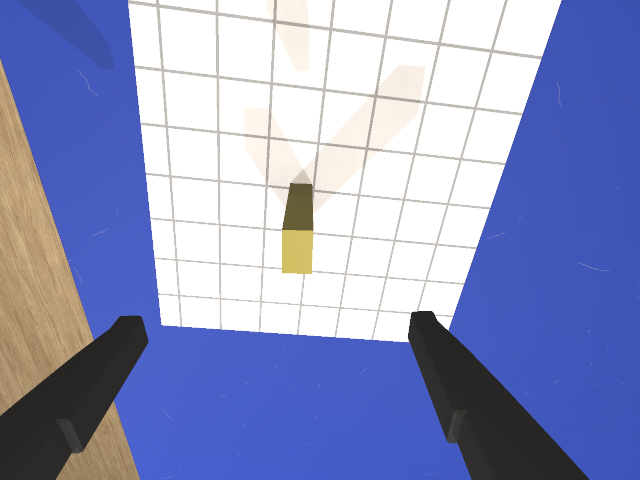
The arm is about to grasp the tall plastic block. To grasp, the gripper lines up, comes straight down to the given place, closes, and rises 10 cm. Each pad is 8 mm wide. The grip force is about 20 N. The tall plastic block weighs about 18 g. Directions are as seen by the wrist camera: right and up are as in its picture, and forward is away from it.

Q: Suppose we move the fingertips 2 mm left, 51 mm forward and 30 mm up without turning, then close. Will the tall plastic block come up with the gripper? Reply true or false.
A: true

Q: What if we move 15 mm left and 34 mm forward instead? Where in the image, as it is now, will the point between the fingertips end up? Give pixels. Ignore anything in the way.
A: (250, 305)

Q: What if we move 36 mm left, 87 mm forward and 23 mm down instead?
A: (232, 329)

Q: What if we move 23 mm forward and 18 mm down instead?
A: (286, 359)
